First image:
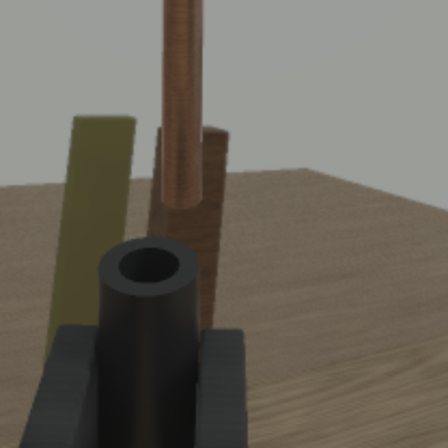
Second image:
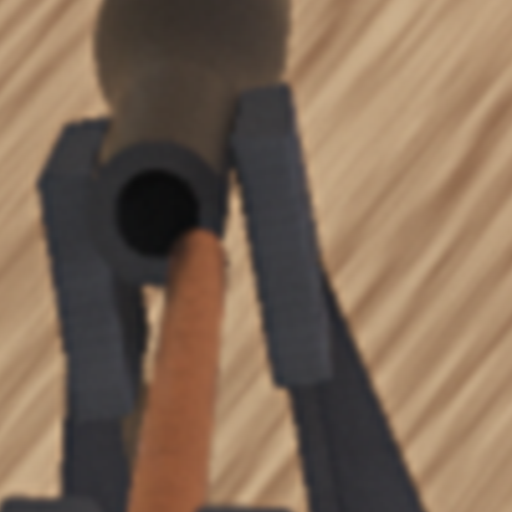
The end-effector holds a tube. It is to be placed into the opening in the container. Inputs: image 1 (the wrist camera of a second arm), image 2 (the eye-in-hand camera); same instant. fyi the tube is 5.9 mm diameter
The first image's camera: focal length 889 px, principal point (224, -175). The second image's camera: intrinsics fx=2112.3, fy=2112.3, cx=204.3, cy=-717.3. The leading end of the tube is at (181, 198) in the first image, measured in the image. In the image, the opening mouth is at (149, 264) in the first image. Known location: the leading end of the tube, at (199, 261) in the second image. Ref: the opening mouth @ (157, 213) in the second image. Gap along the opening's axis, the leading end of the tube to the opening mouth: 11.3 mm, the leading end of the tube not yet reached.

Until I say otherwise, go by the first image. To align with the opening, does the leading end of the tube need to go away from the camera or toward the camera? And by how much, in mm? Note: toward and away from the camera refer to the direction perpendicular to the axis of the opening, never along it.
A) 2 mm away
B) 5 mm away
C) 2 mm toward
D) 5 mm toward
A
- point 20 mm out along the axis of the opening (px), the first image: (149, 135)
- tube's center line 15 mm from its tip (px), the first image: (182, 99)
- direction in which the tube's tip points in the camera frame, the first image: [-0.01, 1.00, 0.09]
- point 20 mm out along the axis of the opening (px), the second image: (142, 286)
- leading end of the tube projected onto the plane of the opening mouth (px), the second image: (204, 221)
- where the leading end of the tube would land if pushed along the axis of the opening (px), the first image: (180, 271)
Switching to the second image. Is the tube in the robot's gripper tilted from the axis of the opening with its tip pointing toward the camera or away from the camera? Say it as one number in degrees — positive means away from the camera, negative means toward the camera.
0.0
